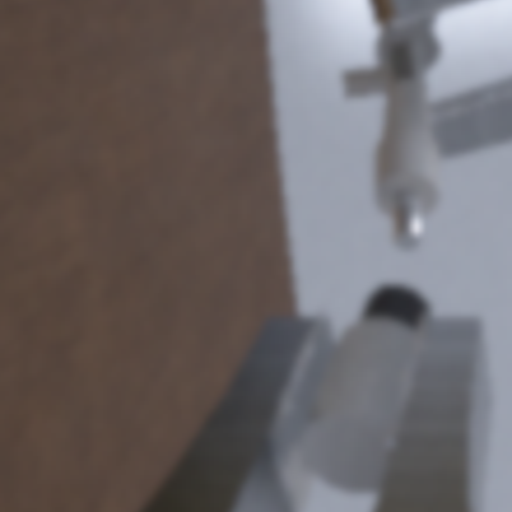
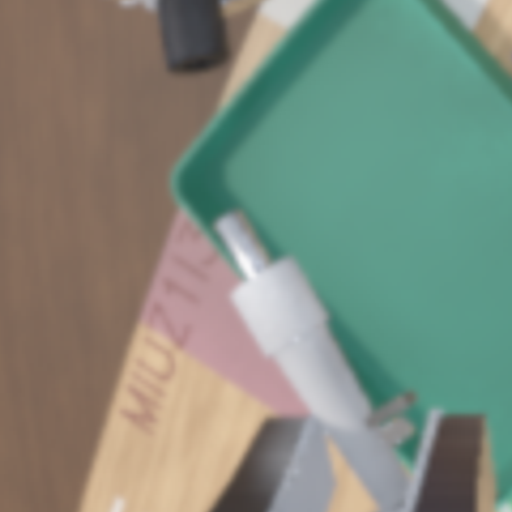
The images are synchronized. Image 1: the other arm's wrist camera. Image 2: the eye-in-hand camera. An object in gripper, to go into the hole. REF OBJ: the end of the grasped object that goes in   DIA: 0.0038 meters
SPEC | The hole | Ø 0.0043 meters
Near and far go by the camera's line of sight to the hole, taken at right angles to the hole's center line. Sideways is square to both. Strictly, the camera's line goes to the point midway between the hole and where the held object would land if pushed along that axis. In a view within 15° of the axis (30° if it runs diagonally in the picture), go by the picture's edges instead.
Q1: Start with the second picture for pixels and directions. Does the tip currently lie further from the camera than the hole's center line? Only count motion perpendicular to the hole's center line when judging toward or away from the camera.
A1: Yes
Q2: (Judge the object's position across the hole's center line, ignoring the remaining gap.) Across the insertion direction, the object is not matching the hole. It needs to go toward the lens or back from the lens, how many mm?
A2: Toward the lens, 4.0 mm.
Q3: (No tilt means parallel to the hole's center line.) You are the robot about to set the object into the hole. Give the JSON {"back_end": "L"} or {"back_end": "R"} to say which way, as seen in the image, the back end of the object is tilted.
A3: {"back_end": "R"}
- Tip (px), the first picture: [407, 241]
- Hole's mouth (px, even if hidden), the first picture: [399, 310]
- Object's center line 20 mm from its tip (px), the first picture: [406, 145]
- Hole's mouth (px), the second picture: [199, 64]
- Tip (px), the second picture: [227, 217]
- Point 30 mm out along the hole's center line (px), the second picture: [244, 290]
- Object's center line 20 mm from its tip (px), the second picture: [305, 349]
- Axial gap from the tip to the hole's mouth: 19.8 mm
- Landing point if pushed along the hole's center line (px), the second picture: [199, 73]
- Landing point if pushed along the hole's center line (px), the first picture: [377, 325]
